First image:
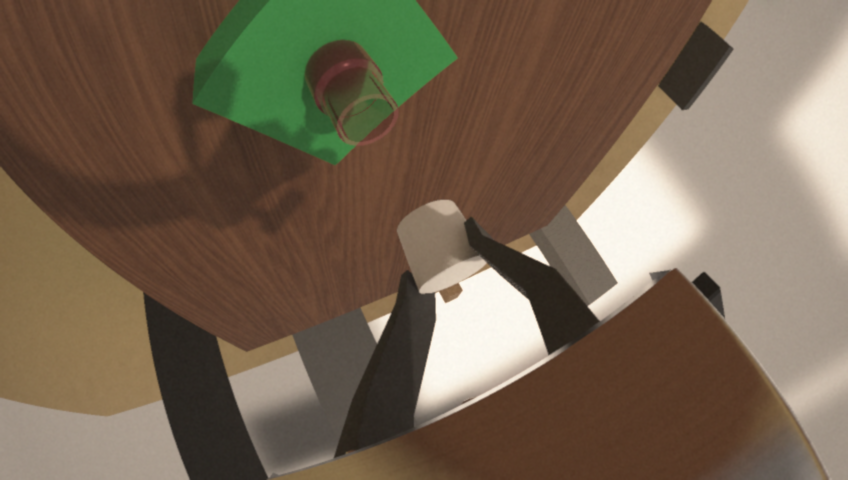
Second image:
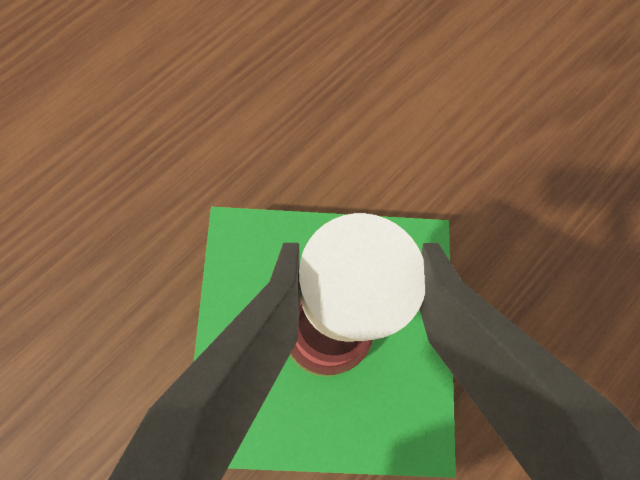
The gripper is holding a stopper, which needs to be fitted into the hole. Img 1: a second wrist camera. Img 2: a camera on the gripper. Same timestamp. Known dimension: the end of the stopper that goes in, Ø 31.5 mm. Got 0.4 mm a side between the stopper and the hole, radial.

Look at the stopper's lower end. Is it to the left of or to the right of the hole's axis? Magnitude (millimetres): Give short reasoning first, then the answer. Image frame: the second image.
Leading end at x=347, y=294, hole at x=333, y=318
Gap along the axis ≈ 73.6 mm
Pushed straight in, it lands at x=331, y=323
Its miss has a component of 2.2 px to the left
Scale that way ≈ 2.22 px/mm
Offset = 2.2 / 2.22 = 1.0 mm
Answer: Left, 1.0 mm

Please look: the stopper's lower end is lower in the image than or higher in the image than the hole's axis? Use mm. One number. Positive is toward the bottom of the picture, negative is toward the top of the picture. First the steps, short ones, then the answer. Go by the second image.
Leading end at x=347, y=294, hole at x=333, y=318
Gap along the axis ≈ 73.6 mm
Pushed straight in, it lands at x=331, y=323
Its miss has a component of 4.9 px toward the bottom of the picture
Scale that way ≈ 2.24 px/mm
Offset = 4.9 / 2.24 = 2.2 mm
Answer: 2.2
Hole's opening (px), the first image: x=368, y=121
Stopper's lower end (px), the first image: x=426, y=219
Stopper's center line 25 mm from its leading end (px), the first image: x=451, y=267
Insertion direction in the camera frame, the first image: [-0.45, -0.81, 0.37]
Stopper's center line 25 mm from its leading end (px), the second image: x=360, y=277
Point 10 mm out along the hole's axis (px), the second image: x=335, y=315
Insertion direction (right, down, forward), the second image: [-0.05, 0.28, 0.96]
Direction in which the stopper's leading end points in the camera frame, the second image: [-0.10, 0.28, 0.96]
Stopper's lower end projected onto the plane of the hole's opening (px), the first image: x=367, y=118

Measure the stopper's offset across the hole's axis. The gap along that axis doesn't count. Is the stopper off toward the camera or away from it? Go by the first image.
toward

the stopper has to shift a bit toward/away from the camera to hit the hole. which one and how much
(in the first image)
away, 2.4 mm
